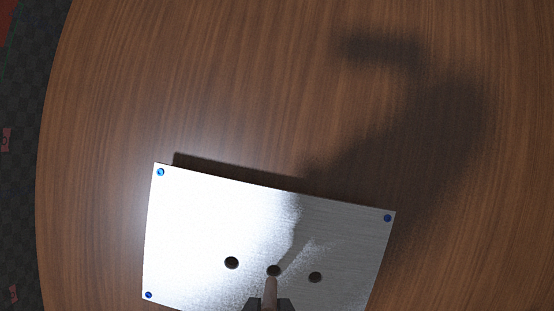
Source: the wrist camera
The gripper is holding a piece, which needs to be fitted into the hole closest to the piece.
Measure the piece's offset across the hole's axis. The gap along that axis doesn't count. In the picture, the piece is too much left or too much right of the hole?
Too much left
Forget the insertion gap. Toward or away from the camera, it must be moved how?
Toward the camera
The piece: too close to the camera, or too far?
Too far
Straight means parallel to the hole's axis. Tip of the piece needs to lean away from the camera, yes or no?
No
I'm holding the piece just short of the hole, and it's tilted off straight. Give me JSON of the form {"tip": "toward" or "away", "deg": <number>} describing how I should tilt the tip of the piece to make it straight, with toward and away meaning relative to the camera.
{"tip": "toward", "deg": 15}
